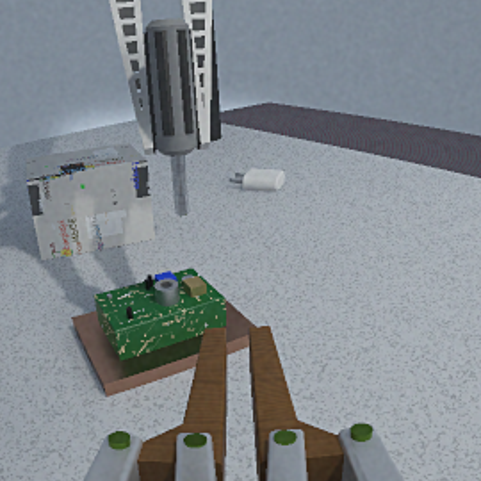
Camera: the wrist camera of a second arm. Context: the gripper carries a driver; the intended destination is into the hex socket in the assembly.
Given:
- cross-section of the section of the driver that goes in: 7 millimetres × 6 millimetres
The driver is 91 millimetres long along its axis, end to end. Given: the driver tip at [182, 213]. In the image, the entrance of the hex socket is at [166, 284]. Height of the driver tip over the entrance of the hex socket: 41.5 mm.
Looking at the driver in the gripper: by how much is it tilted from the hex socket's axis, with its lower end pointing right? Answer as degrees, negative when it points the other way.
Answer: 0

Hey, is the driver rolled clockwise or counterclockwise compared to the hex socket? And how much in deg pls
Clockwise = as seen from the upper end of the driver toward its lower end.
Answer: Unclear from this view: probably between 43 deg clockwise and 14 deg counterclockwise. A closer look or another angle would help.

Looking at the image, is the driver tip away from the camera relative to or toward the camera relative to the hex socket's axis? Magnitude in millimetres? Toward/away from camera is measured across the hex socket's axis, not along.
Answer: 5.7 mm toward
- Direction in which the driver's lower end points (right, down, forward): [0.07, 0.96, 0.26]
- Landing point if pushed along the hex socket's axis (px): [189, 288]
